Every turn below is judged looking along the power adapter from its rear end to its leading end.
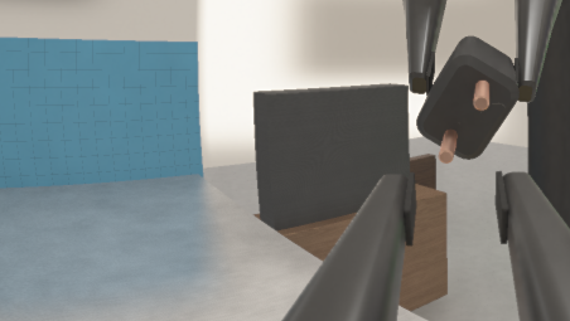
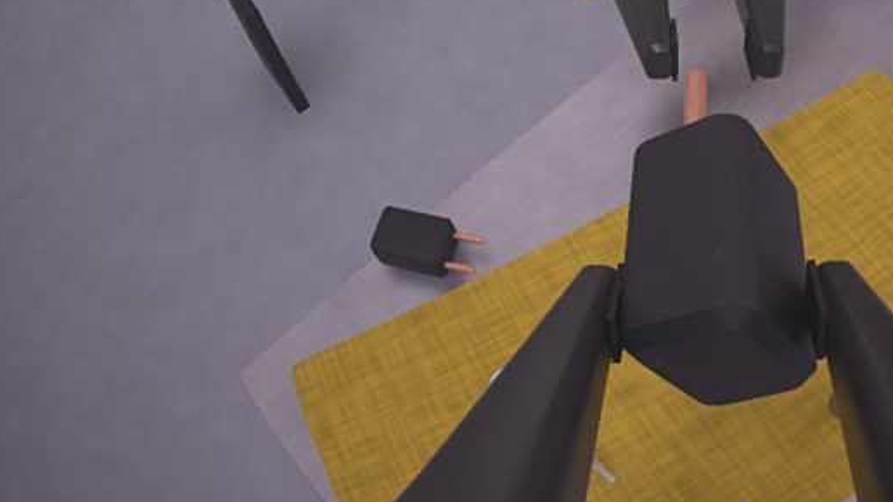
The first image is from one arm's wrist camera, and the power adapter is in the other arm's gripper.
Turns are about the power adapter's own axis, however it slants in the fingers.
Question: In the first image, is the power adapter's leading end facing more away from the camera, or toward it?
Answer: toward
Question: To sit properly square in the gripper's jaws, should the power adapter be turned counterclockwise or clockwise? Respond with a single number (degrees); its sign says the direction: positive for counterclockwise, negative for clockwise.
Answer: -27
